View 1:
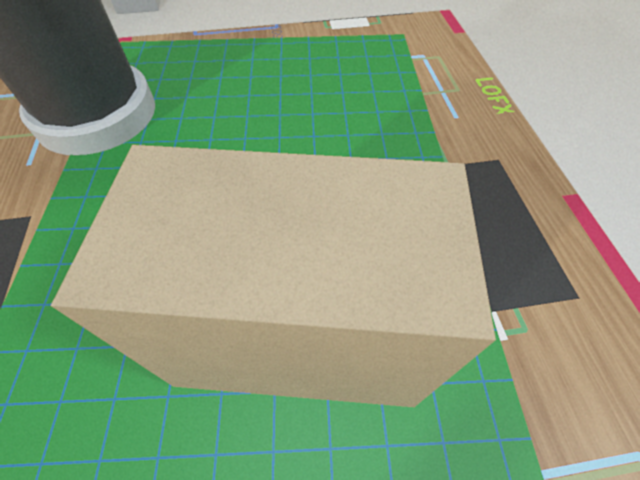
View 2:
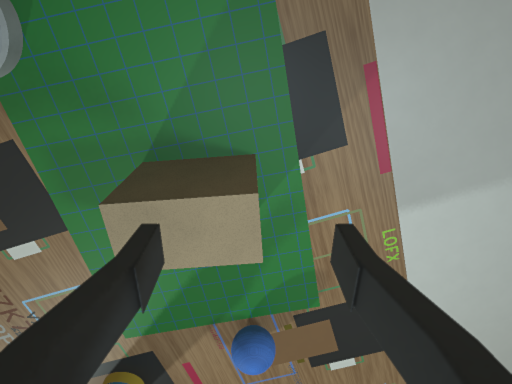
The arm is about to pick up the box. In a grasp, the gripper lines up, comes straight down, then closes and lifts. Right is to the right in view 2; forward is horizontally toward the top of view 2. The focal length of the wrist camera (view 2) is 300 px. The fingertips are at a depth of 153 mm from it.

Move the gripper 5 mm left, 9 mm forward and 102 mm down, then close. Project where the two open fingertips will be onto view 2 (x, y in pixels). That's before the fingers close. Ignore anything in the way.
(188, 162) and (295, 163)

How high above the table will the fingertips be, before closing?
66 mm

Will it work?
No

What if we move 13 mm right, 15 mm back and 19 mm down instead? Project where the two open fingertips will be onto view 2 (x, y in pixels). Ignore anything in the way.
(195, 247) and (343, 247)

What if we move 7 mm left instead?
(147, 243) and (318, 243)
